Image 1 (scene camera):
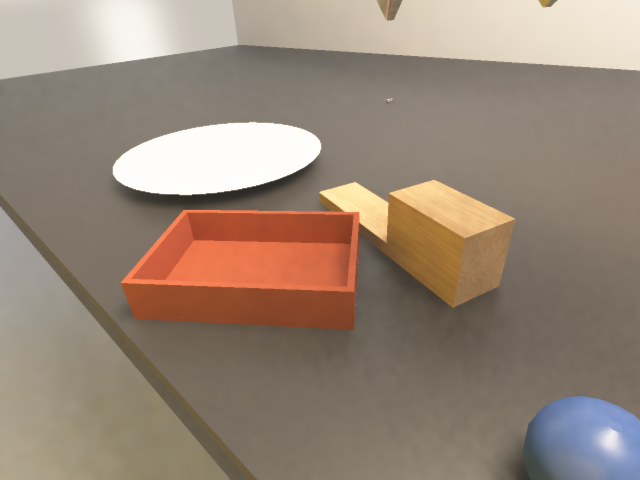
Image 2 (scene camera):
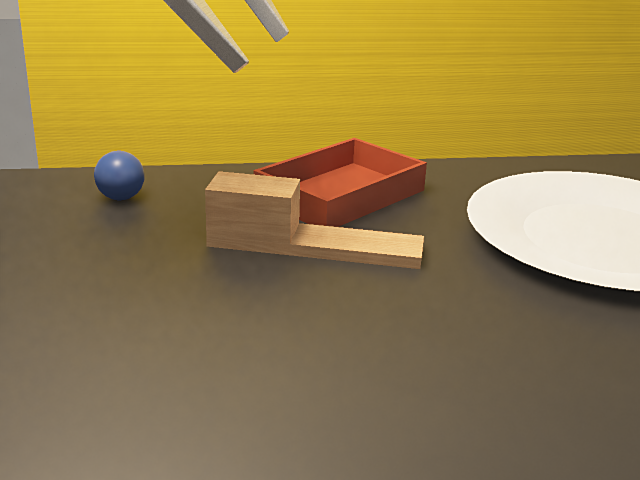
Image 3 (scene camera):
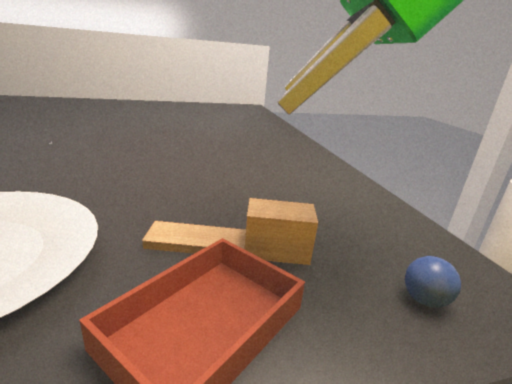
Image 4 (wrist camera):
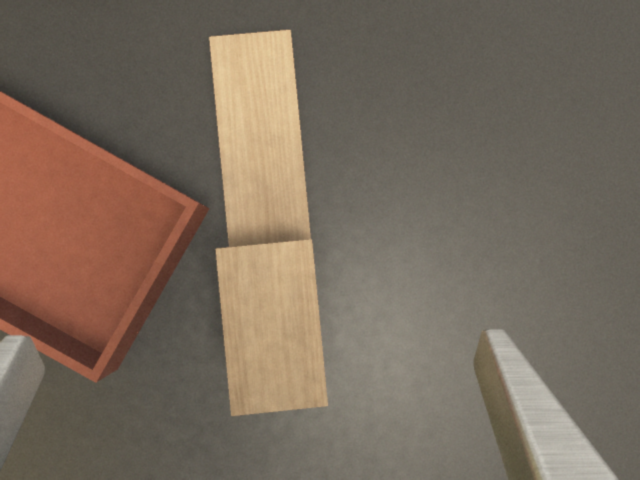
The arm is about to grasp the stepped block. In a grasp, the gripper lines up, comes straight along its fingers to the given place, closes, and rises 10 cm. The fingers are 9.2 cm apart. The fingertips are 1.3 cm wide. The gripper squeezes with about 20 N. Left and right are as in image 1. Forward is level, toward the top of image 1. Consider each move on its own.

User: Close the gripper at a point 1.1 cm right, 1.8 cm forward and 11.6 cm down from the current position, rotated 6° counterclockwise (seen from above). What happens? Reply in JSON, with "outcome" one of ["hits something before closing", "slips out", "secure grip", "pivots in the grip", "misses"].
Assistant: {"outcome": "secure grip"}

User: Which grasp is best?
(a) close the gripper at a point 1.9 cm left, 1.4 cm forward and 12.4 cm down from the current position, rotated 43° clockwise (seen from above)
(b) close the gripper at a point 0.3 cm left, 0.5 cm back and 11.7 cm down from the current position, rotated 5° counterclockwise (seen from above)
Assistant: (b)

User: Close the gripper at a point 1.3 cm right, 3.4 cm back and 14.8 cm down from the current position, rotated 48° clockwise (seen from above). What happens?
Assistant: It slips out as the fingers close.
